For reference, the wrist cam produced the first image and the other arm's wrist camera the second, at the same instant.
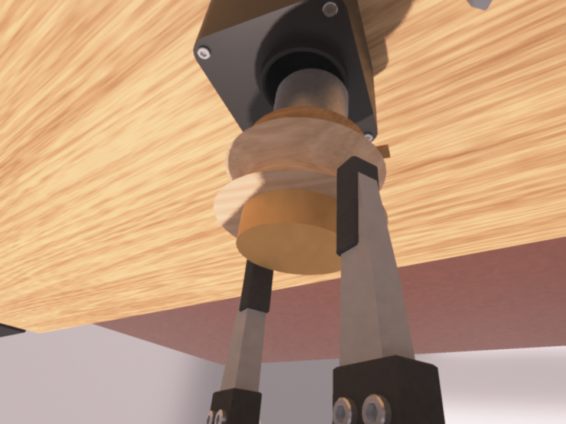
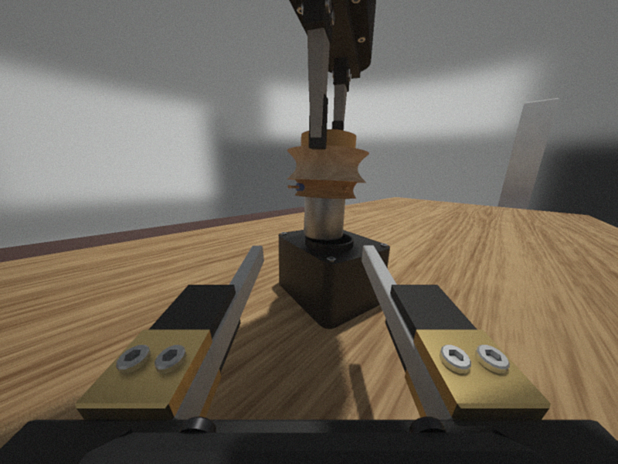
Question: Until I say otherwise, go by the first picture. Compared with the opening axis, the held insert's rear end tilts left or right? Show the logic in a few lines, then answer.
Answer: Leading end at [312, 97]
50 mm back along its center line: [301, 196]
If it were straight, that would be at [306, 192]
The difference has a component of 4.1 px left
At about 2.87 px/mm, that's 4.1 / 2.87 = 1.4 mm
Its rear end leans asin(1.4 / 50) = 2° that way, so its leading end points right
So: left
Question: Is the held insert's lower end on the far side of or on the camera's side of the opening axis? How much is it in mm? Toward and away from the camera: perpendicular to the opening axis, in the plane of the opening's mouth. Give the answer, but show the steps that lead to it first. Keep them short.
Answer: The first picture: leading end at [312, 97], opening at [303, 88]
The second picture: leading end at [323, 235], opening at [329, 237]
Let g be the gap along the axis, d the offset away from the first picture's camera, and s the offset to the right in the first picture
s ≈ 4.1 mm
In the first picture it looks 3.4 mm out along the axis: 0.62 g + 0.79 d - 0.02 s = 3.4
In the second picture it looks 1.6 mm out along the axis: 0.96 g + 0.28 d - 0.09 s = 1.6
Solving: g = 1.0 mm, d = 3.6 mm
So: far side, 3.6 mm
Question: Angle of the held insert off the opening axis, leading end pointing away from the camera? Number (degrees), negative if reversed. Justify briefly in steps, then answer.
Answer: If it were straight, the held insert would be seen about 39° from end-on
It's seen about 42° from end-on
Its rear end leans 42 - 39 = 3° away from the camera, so its leading end points towards the camera
So: -3
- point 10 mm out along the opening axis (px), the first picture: [301, 104]
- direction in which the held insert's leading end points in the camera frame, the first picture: [0.11, -0.85, 0.51]
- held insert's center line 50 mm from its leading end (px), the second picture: [326, 168]
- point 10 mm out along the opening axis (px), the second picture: [330, 224]
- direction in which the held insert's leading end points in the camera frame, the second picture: [-0.05, 0.98, 0.20]
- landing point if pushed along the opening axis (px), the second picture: [322, 236]
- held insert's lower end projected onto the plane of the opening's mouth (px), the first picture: [312, 96]
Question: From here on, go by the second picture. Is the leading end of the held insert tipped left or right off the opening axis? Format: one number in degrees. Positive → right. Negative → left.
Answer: -1
